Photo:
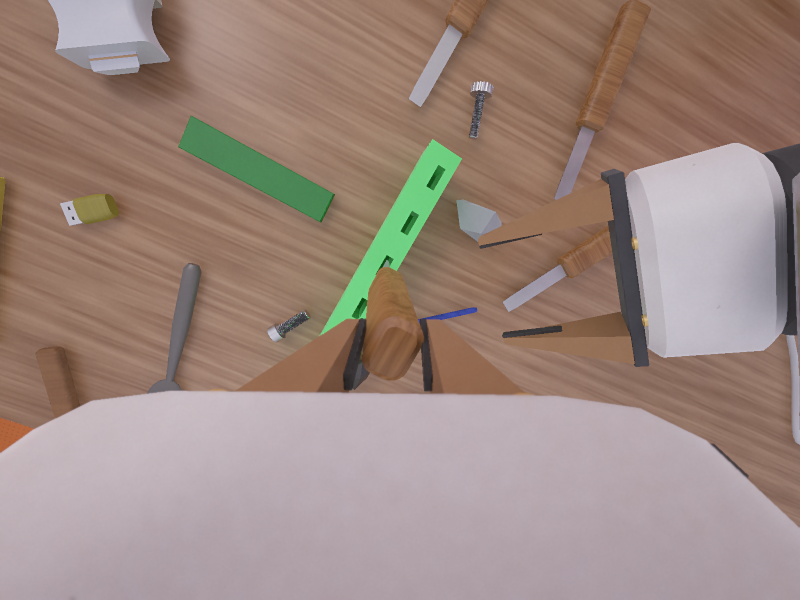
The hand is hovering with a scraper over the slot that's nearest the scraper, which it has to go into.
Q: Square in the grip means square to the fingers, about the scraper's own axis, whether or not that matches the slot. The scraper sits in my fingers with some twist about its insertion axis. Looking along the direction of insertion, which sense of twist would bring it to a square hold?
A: Counterclockwise
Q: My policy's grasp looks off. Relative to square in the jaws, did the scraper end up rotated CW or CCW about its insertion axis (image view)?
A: CW
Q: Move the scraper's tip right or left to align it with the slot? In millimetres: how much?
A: right, 0.6 mm
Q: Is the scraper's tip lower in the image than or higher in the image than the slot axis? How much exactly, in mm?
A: higher, 0.2 mm
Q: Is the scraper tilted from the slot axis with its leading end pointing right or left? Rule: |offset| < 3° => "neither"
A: neither
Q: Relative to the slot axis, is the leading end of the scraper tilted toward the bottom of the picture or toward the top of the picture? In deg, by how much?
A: up, 3.5°
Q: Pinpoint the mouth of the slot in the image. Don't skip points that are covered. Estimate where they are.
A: (384, 266)
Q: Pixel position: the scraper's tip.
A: (383, 266)
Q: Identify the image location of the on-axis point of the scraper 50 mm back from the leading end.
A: (385, 285)
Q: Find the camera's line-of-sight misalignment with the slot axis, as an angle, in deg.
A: 6.8°
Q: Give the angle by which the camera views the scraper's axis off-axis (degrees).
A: 9.9°
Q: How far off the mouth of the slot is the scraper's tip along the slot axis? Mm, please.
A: Can't tell exactly from nearly end-on: probably 0 to 15 mm. A look from the side would settle it.
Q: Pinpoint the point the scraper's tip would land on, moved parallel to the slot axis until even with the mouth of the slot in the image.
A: (383, 266)
